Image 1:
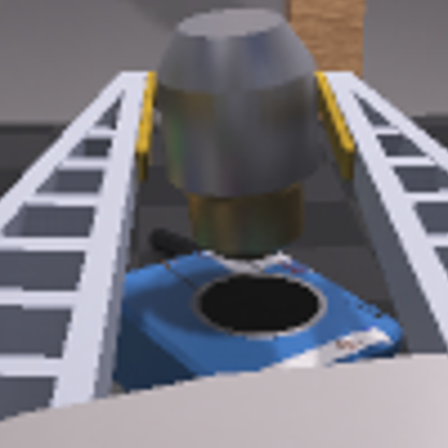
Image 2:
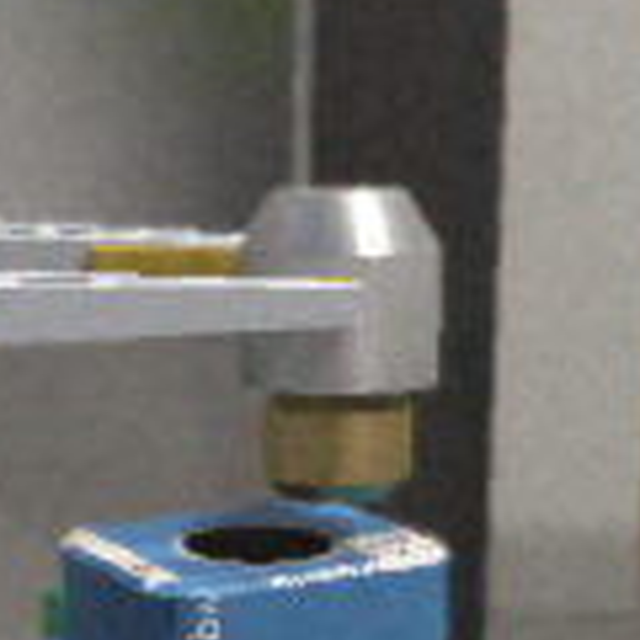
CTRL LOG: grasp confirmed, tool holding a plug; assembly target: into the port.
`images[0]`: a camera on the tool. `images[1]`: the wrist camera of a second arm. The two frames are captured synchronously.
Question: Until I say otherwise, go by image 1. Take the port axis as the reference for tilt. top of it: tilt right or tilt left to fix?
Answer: right

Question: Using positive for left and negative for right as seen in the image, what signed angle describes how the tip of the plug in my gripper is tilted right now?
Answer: -5.2°

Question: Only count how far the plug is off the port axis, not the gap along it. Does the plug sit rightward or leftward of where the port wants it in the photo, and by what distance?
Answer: Leftward, 1.8 mm

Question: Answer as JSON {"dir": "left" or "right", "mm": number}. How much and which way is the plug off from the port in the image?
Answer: {"dir": "left", "mm": 1.8}

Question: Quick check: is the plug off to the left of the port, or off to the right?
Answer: It's off to the left.

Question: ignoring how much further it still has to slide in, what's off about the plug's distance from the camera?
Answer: it's too far
